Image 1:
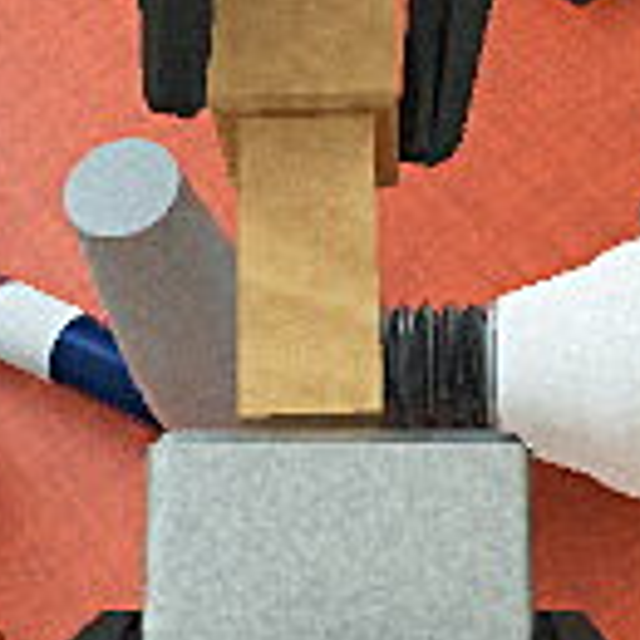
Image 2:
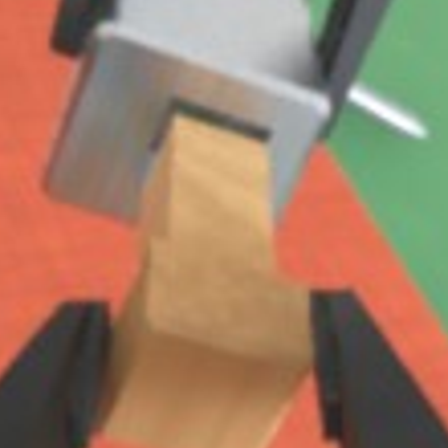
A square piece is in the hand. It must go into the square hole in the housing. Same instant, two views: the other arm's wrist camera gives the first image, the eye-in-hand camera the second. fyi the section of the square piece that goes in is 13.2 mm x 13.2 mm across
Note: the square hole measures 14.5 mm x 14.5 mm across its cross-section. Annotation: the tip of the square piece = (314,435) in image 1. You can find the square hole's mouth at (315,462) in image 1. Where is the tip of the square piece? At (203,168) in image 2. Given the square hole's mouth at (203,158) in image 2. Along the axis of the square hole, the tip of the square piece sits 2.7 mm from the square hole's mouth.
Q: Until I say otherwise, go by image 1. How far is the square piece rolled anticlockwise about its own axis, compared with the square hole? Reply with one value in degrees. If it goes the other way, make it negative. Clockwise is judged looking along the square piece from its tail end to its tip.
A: 0.0
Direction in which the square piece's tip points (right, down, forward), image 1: [0.03, 0.97, -0.25]
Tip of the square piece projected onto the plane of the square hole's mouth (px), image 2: (203,158)
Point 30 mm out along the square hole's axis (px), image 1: (318,169)
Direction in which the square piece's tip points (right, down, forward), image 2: [-0.02, -0.56, 0.83]

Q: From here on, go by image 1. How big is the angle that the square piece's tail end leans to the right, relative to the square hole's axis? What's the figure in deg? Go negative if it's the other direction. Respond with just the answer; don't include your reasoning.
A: -1.4

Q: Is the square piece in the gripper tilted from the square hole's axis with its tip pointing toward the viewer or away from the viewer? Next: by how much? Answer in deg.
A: 5.0° toward

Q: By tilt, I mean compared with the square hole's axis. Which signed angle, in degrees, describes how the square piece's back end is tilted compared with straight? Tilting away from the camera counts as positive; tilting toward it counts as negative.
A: +5.0°
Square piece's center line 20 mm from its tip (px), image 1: (311,246)
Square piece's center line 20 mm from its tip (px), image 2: (202,258)

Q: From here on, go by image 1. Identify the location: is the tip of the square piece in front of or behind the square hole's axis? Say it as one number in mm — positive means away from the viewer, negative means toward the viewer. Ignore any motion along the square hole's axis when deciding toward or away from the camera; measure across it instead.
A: 0.0

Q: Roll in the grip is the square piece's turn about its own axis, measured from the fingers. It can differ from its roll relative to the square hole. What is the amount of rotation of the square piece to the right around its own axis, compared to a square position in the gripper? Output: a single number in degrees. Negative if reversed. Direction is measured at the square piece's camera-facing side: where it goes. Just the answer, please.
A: -24.2
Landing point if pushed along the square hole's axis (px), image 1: (314,462)
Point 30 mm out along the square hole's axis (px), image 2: (201,280)
